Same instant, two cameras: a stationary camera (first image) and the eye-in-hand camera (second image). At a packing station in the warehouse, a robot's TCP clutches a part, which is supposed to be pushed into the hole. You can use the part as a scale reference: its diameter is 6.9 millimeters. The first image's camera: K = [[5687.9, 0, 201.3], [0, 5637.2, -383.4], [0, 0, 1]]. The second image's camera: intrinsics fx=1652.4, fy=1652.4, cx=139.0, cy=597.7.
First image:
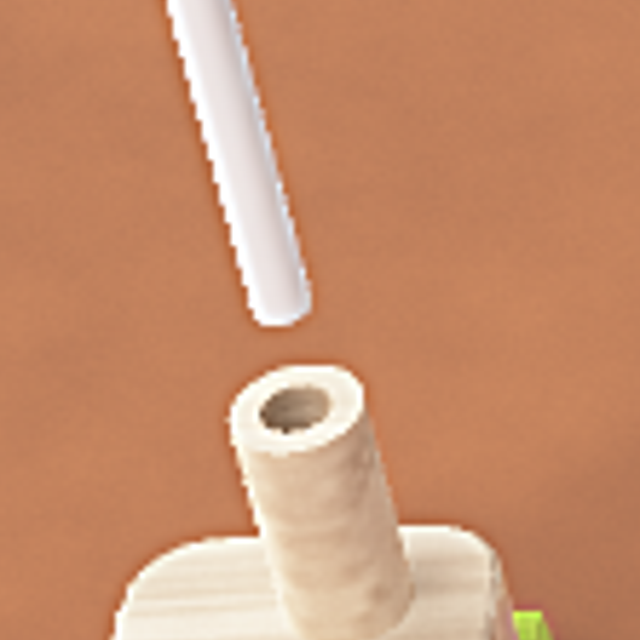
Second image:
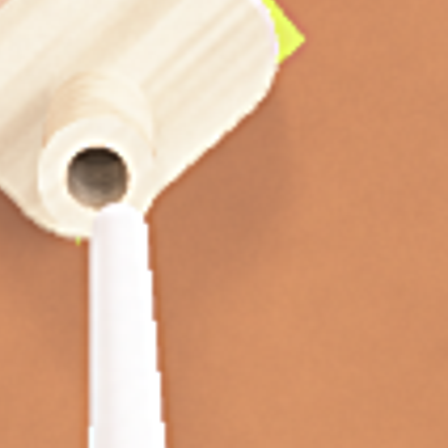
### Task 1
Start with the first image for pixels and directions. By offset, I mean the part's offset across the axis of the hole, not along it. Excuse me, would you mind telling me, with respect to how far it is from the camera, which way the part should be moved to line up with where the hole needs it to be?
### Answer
Nearer the camera

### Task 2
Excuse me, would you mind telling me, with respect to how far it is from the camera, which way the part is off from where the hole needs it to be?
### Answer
Too far from the camera
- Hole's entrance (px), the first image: (296, 408)
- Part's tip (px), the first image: (283, 306)
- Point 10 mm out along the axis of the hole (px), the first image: (278, 342)
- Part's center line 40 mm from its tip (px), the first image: (207, 28)
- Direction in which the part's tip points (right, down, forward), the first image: [0.22, 0.85, 0.48]
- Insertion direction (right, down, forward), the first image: [0.22, 0.84, 0.50]
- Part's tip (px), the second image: (118, 230)
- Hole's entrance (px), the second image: (97, 178)
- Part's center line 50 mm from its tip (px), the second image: (124, 380)
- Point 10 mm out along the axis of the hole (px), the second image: (96, 199)
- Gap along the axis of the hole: 11.6 mm
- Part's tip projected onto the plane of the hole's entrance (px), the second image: (118, 204)
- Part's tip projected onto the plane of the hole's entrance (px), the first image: (304, 383)
